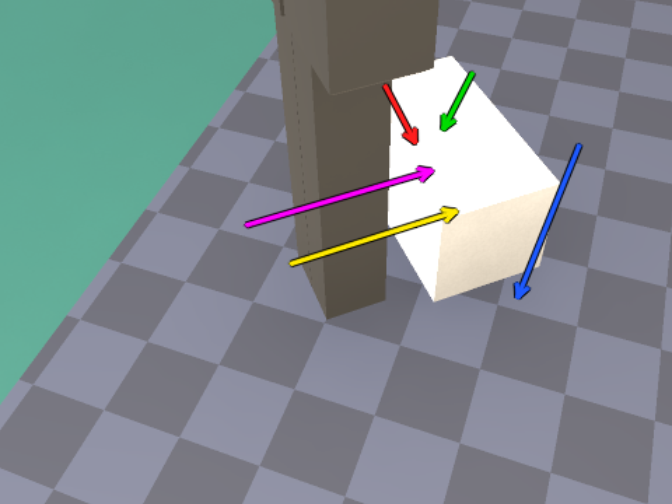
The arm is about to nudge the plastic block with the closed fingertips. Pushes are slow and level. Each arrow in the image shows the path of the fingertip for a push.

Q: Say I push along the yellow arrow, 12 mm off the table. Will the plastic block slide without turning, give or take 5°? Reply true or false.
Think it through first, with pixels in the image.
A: The push goes from (291, 263) to (455, 211).
In the image, it goes mostly right.
The center of mass is at (443, 172). Projected to the push's height, it's at (442, 178).
The push's line passes below the center of mass.
Pushing right, below the center of mass, turns it counterclockwise.
Answer: false
